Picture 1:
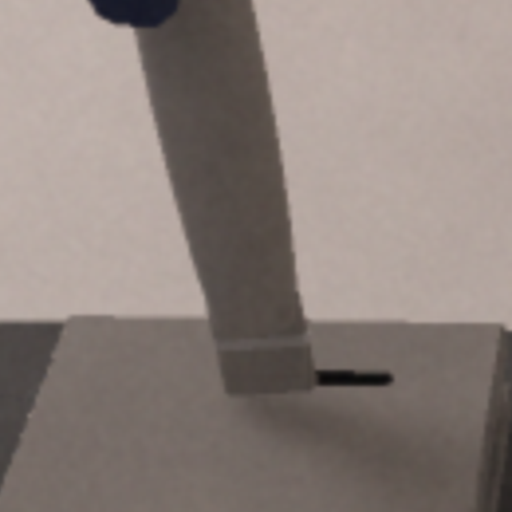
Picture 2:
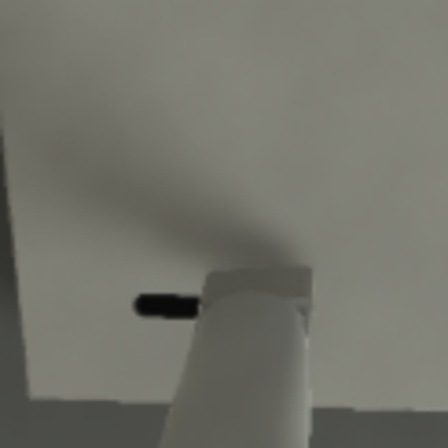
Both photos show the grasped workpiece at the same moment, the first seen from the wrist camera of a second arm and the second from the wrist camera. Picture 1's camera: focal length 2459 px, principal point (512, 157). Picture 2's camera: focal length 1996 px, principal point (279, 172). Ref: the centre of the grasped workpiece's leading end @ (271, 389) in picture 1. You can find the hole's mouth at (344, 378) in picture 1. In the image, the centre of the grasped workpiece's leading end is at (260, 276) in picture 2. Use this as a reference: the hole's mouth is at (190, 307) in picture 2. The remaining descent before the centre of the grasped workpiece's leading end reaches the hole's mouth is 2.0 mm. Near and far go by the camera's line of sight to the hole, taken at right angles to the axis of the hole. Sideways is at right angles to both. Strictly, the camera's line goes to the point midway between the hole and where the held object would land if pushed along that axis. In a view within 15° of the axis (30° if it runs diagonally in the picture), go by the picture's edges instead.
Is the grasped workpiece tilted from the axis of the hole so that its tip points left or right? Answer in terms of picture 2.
Left

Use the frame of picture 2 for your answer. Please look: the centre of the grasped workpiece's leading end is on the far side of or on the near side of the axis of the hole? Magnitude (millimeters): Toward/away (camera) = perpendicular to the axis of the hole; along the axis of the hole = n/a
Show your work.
Picture 2: tip at (260, 276), hole at (190, 307)
Picture 1: tip at (271, 389), hole at (344, 378)
Let g be the gap along the axis, d the offset away from picture 2's camera, and s the offset to the right in picture 2
s ≈ 5.3 mm
In picture 2 it looks -5.6 mm out along the axis: 0.47 g + 0.88 d - 0.02 s = -5.6
In picture 1 it looks -0.1 mm out along the axis: 0.77 g + 0.51 d + 0.38 s = -0.1
Solving: g = 2.2 mm, d = -7.4 mm
So: Near side, 7.4 mm

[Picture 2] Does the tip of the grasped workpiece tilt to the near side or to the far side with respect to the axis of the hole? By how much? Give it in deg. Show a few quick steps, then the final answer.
Tip at (260, 276)
20 mm back along its center line: (243, 387)
If it were straight, that would be at (225, 370)
The difference has a component of 9.8 px to the far side
At about 9.78 px/mm, that's 9.8 / 9.78 = 1.0 mm
Its back end leans asin(1.0 / 20) = 3° that way, so its tip points to the near side
So: Near side, 3 degrees
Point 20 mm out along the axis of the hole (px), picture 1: (328, 243)
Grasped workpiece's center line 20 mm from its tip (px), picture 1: (241, 244)
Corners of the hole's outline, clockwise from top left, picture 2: (135, 295), (244, 298), (245, 318), (136, 316)
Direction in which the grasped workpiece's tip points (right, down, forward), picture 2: [0.07, -0.45, 0.89]
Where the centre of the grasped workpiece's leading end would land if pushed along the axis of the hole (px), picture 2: (263, 267)
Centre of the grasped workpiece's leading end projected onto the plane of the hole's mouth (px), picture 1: (273, 402)

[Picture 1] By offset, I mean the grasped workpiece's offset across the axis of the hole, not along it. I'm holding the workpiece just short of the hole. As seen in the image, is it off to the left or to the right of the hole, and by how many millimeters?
To the left, 8.6 mm

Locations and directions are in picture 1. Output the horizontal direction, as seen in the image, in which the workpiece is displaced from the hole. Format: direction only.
left
